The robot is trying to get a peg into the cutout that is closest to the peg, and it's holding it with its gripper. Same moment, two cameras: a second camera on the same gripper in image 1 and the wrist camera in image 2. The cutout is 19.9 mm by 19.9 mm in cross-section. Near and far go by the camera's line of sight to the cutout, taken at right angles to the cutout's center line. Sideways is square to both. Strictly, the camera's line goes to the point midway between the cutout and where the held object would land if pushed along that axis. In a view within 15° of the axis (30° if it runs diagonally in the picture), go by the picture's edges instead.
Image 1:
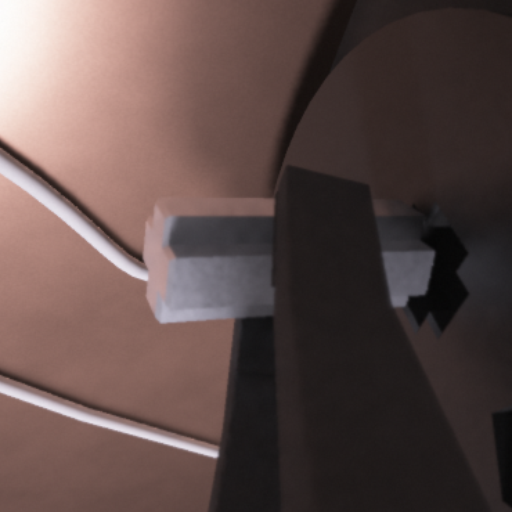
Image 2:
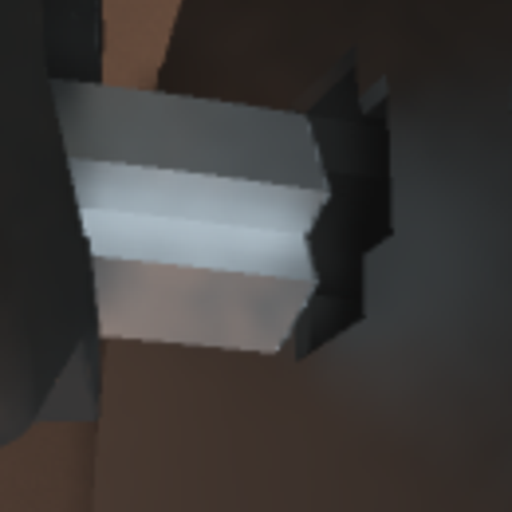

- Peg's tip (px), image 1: [406, 252]
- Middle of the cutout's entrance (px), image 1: [425, 269]
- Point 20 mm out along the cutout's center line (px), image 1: [325, 273]
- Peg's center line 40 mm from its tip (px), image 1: [193, 258]
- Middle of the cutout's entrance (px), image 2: [325, 204]
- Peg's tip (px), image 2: [283, 233]
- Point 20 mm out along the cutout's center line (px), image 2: [62, 170]
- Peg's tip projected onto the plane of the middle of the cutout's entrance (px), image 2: [299, 235]
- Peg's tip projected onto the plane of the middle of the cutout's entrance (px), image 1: [412, 252]

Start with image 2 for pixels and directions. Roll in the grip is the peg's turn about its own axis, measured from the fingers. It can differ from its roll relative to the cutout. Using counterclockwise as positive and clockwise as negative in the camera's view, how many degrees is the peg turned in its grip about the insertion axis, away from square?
+24°

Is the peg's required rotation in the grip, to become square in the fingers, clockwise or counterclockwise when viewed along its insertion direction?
Clockwise

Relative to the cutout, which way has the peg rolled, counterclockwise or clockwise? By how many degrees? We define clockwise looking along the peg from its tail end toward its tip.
Counterclockwise, 24°

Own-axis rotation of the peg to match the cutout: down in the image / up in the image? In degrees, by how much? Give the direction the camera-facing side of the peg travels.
Down, 24°

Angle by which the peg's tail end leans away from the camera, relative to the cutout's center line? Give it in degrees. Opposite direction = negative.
0

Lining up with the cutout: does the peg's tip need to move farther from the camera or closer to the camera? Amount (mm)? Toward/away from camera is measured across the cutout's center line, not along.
Closer, 4 mm

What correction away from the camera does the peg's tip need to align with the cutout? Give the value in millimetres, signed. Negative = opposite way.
-4
